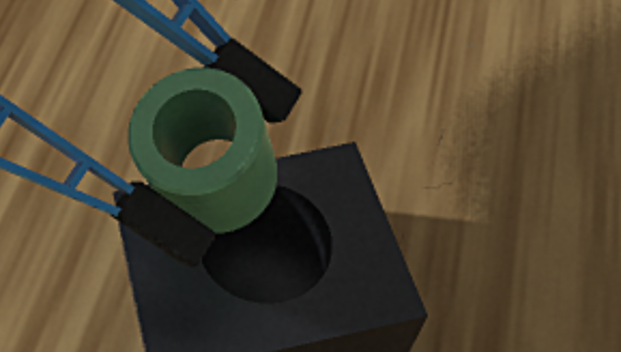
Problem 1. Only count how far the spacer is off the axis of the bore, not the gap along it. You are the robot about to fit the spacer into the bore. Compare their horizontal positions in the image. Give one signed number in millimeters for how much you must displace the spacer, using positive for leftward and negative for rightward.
-11.4 mm
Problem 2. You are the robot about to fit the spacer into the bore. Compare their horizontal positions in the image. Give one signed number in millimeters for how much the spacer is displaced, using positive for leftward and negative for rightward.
+11.4 mm
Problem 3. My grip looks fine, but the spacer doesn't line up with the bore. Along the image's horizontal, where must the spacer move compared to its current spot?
To the right of it.
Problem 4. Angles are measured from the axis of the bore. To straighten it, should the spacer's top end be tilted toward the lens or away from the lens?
Away from the lens, 13 degrees.
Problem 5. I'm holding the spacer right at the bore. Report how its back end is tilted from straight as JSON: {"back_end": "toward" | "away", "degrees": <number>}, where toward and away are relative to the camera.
{"back_end": "toward", "degrees": 13}
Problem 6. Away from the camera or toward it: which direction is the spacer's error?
Away from the camera.
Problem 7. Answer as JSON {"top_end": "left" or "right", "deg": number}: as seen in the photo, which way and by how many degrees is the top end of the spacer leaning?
{"top_end": "left", "deg": 9}
